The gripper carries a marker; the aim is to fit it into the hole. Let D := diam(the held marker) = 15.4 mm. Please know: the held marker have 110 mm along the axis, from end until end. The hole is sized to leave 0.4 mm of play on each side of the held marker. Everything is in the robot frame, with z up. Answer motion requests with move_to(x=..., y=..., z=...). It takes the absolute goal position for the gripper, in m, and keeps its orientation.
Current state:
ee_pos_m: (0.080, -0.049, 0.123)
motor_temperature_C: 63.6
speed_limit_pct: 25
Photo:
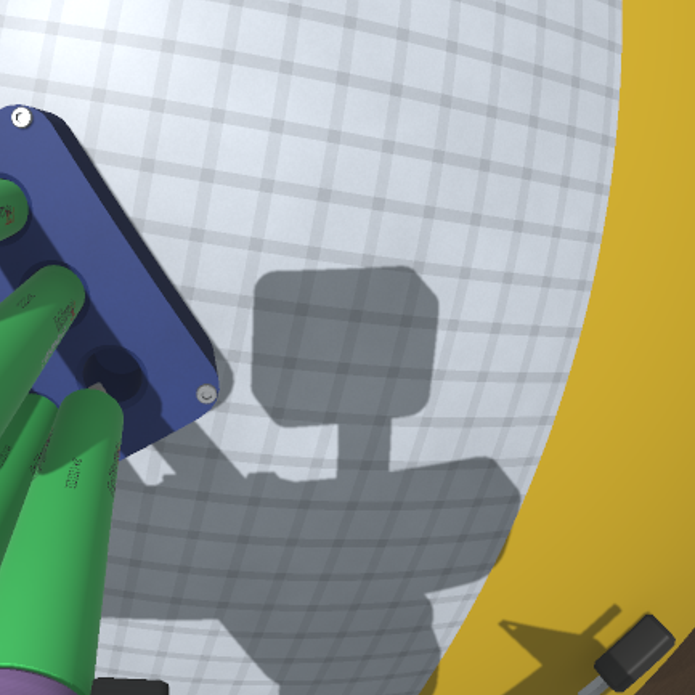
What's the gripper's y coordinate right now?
-0.049 m

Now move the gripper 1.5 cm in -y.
move_to(x=0.080, y=-0.064, z=0.123)
